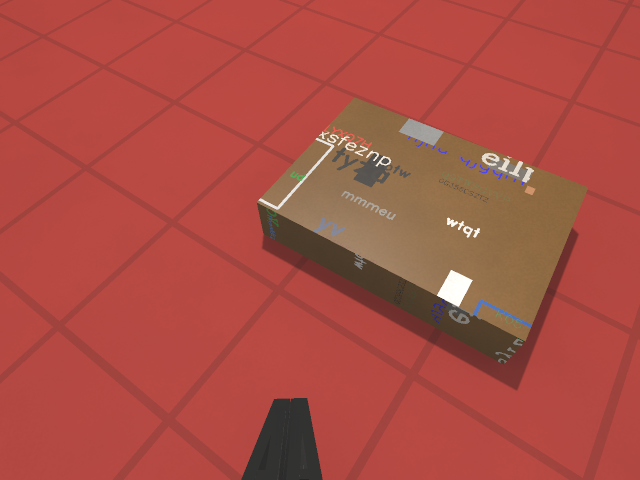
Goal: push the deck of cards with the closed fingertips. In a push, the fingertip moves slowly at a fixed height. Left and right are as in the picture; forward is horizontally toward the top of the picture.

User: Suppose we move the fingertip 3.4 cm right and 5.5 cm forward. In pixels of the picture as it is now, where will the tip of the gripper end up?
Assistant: [393, 246]

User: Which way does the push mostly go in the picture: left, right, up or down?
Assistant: up

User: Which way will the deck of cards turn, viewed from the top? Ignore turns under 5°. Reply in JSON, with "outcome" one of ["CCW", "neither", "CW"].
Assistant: {"outcome": "neither"}
